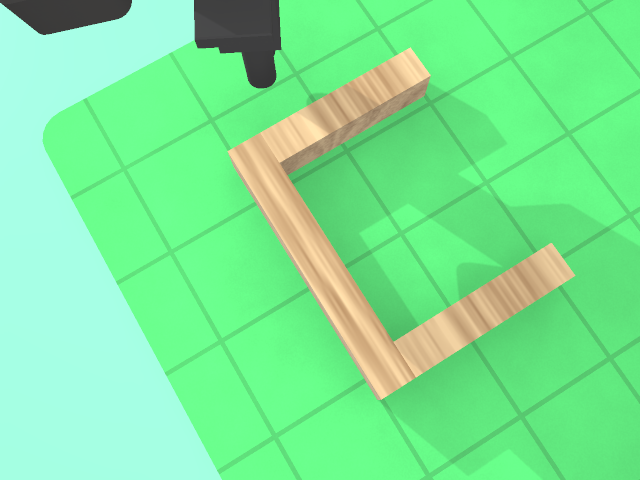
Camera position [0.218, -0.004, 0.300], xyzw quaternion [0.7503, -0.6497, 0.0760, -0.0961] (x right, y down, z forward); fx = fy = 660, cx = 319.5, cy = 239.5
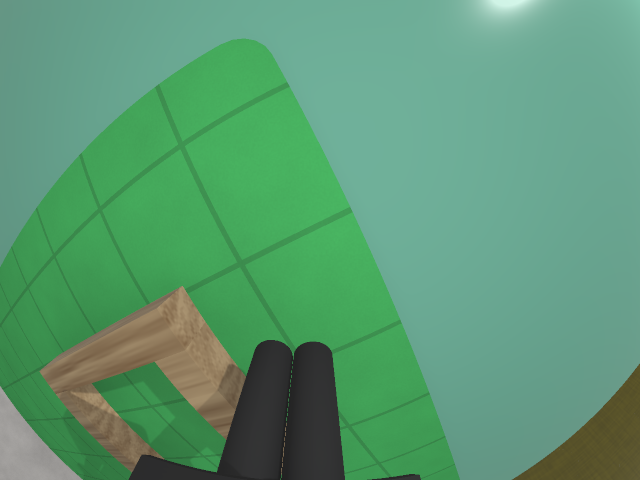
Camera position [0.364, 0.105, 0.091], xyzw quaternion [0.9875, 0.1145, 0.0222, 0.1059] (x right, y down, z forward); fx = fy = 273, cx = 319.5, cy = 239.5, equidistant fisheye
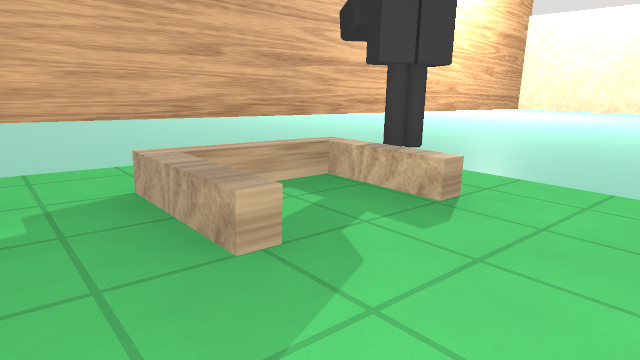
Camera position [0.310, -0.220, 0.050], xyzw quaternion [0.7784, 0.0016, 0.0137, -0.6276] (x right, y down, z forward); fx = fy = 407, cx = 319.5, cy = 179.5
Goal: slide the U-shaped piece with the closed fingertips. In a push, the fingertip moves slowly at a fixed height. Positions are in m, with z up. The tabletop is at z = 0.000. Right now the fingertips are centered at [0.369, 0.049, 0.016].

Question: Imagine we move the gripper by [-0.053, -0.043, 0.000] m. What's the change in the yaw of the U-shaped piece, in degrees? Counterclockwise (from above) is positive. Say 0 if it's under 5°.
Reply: 0
